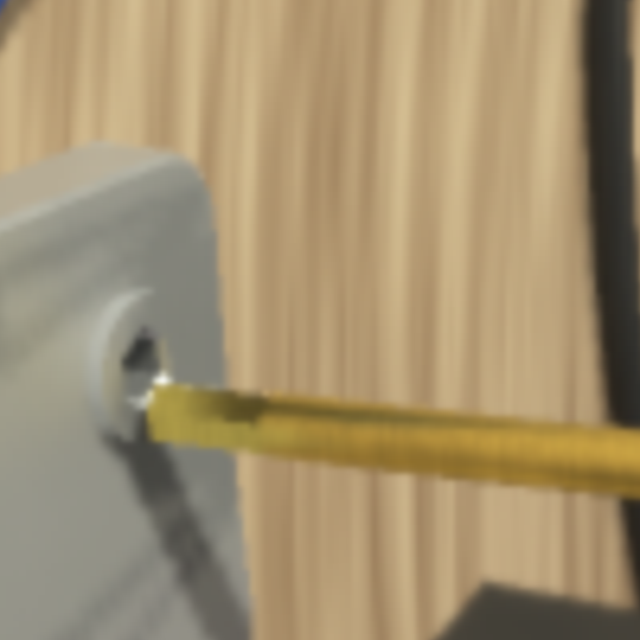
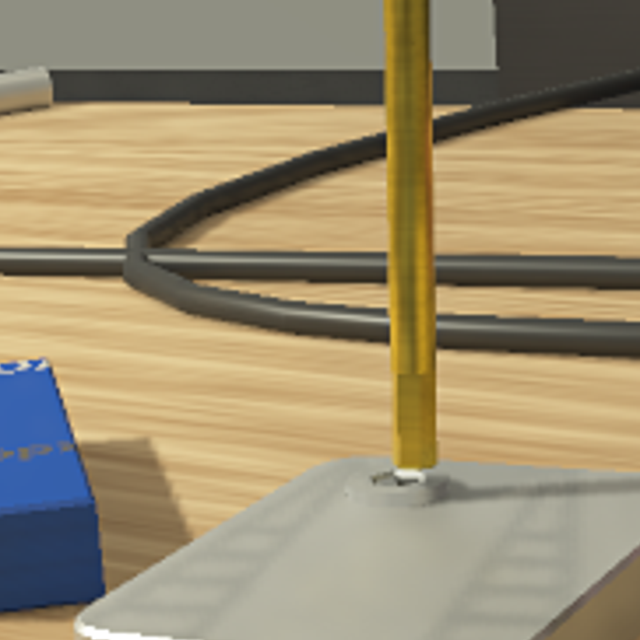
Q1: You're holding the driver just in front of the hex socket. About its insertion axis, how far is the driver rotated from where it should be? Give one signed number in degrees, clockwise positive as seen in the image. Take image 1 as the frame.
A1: -10°
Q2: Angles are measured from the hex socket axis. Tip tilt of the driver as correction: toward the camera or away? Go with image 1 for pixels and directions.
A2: As correction, the tip should be tilted 7° away from the camera.
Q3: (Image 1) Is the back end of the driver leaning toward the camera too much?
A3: No
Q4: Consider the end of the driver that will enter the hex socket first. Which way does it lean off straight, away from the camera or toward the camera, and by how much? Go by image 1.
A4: Toward the camera, 7°
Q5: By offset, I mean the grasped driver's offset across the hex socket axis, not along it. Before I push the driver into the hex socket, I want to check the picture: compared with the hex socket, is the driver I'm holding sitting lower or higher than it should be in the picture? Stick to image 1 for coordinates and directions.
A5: lower
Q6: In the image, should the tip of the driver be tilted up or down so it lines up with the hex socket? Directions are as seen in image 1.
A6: up
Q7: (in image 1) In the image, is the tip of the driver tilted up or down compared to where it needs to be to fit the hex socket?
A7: down
